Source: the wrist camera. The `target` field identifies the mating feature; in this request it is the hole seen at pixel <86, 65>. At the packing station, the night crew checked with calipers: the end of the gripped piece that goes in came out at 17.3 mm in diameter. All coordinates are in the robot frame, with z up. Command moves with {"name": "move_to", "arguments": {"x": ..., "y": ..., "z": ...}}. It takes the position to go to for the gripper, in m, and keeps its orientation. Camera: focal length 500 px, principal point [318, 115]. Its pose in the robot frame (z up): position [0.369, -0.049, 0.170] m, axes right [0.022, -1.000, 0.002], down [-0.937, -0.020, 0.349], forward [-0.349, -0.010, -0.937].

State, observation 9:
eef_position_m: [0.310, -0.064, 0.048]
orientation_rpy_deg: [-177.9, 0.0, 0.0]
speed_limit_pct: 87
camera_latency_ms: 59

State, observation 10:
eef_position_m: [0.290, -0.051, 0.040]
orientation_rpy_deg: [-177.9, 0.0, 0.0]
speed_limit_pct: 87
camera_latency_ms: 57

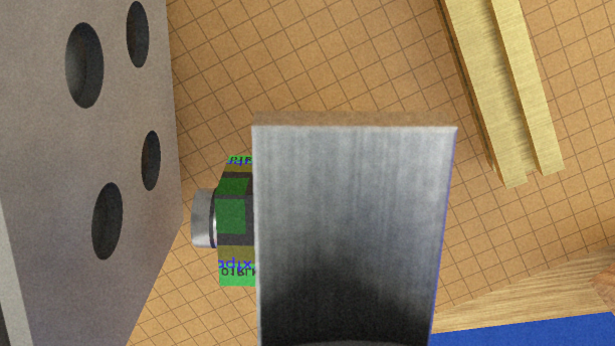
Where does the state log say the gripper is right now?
[0.290, -0.051, 0.040]
